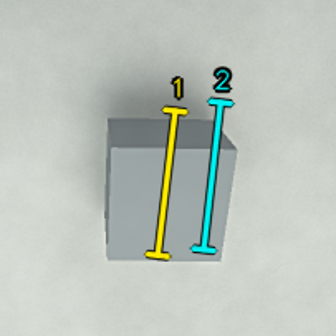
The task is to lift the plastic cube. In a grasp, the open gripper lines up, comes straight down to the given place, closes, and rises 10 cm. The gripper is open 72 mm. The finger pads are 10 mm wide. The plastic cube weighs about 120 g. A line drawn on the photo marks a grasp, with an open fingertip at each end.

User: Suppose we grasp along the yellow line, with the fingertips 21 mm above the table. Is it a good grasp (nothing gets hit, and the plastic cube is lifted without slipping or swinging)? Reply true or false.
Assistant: true
